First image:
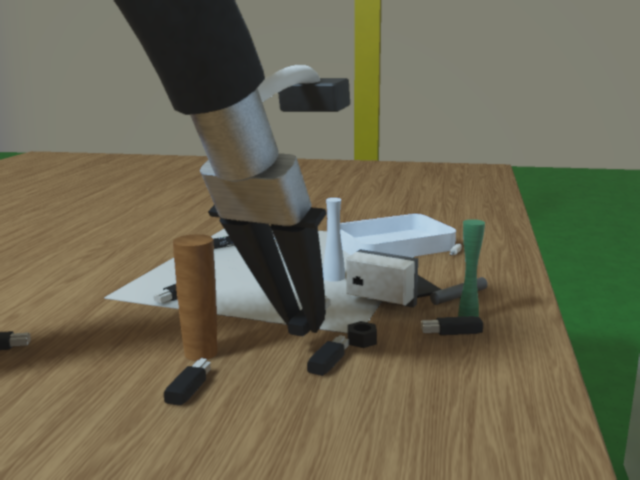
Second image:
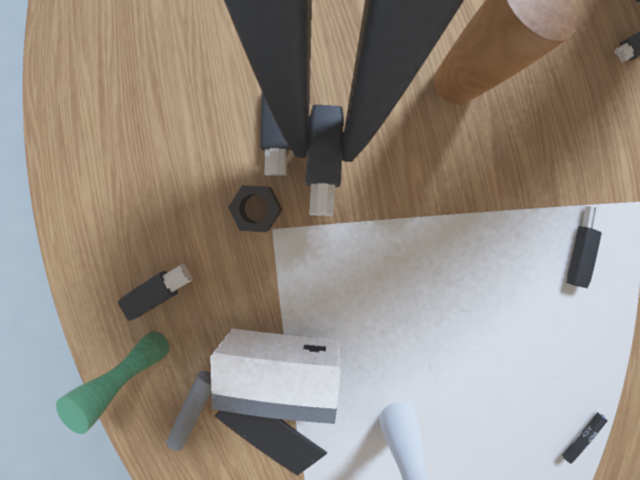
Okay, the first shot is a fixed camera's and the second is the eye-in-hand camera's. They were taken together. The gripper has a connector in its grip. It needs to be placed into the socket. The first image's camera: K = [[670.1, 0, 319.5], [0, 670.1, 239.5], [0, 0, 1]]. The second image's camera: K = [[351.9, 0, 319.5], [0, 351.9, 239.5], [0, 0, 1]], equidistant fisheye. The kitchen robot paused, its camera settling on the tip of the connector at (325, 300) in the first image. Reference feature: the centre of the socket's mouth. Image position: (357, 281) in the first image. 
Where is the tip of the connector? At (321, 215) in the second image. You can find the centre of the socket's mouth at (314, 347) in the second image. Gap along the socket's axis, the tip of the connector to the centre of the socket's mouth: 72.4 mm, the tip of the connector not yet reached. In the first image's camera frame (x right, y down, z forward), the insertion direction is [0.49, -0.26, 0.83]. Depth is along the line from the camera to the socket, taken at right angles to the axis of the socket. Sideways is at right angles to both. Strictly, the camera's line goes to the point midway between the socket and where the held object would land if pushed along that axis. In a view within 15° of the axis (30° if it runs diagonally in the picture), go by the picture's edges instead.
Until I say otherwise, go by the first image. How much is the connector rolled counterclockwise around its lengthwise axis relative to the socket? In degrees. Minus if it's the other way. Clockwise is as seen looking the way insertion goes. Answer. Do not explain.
1.9
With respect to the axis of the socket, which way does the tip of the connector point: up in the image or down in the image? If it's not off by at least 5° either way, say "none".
Up
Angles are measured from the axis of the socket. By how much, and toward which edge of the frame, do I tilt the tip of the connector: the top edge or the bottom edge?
6.4° toward the bottom edge
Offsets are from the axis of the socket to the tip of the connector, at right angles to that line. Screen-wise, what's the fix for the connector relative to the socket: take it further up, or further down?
Take it further down on the screen.
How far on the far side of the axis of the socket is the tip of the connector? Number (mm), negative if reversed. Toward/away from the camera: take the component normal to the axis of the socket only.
-5.4
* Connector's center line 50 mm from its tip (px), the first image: (298, 326)
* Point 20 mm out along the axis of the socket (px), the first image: (348, 288)
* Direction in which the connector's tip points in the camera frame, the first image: [0.46, -0.38, 0.80]
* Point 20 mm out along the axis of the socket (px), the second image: (317, 313)
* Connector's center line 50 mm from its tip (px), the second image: (326, 119)
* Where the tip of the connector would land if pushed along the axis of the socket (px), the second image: (310, 351)
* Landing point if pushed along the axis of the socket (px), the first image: (359, 276)
